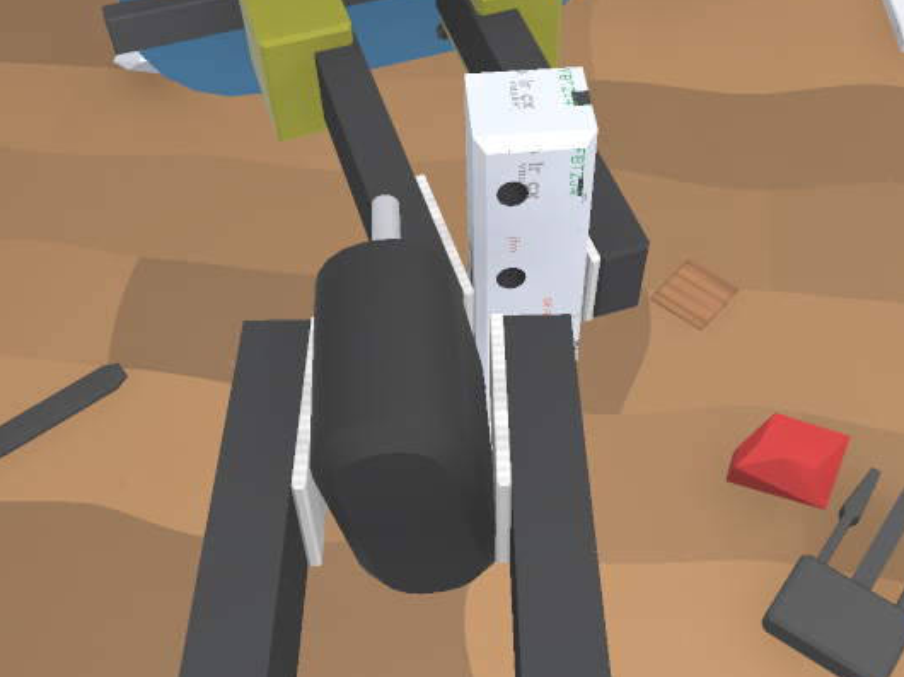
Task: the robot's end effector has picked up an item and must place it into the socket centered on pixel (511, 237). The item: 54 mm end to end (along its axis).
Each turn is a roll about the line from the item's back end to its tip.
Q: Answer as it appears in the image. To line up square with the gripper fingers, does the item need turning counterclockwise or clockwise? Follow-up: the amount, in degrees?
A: clockwise, 11°

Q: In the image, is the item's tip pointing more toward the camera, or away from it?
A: away
